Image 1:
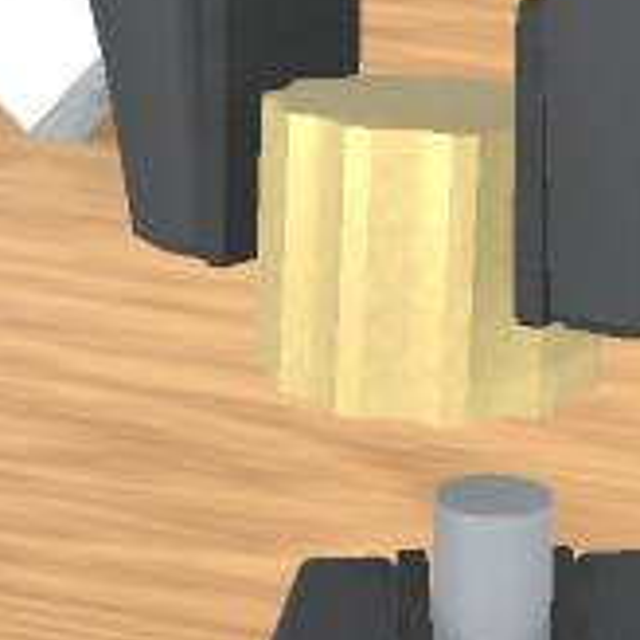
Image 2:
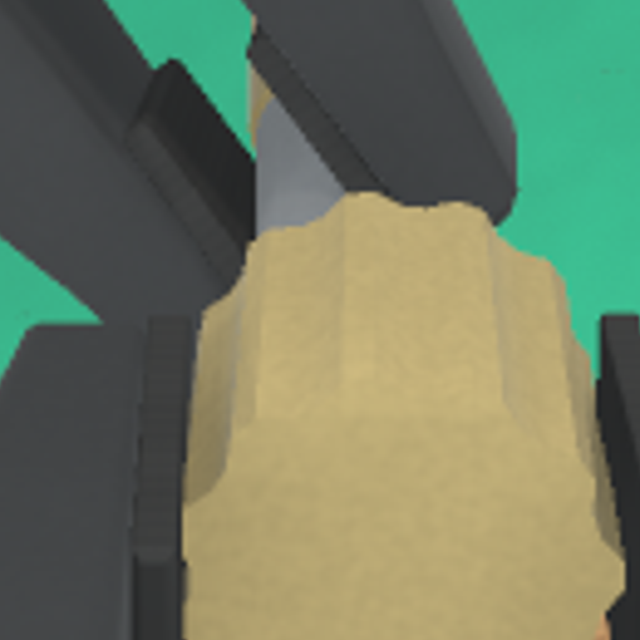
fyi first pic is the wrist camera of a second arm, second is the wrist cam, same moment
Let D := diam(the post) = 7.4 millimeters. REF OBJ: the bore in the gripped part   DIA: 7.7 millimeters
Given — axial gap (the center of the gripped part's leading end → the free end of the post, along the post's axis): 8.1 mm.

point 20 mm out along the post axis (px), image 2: (331, 554)
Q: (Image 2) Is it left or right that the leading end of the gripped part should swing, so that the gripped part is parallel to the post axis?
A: left
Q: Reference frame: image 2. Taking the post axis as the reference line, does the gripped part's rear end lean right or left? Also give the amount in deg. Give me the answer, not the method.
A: left, 3 deg
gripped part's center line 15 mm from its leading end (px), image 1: (436, 125)
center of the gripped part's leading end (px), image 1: (426, 364)
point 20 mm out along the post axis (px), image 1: (497, 175)
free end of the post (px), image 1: (493, 494)
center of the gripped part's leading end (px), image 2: (392, 368)
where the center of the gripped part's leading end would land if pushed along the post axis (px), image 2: (384, 284)
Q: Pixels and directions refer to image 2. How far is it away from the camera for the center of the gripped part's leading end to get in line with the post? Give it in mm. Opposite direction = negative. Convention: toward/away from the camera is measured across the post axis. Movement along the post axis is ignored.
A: +1.9
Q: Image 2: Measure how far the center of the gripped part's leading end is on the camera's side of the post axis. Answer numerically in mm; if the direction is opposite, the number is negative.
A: +1.9
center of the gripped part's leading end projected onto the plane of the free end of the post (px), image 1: (424, 491)
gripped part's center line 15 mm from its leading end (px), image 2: (396, 556)
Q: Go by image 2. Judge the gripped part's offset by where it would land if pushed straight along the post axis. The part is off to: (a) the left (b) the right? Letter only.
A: b
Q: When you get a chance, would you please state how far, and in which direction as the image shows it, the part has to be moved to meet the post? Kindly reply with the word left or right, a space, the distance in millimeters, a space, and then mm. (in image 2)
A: left 3.9 mm
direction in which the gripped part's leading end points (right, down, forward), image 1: [-0.04, 1.00, 0.09]
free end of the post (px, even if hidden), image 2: (320, 318)
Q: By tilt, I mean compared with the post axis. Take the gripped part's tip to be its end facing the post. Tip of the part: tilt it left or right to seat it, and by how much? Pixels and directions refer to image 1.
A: Right by 2°
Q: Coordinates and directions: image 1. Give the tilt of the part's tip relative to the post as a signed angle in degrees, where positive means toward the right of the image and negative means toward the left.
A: -2°
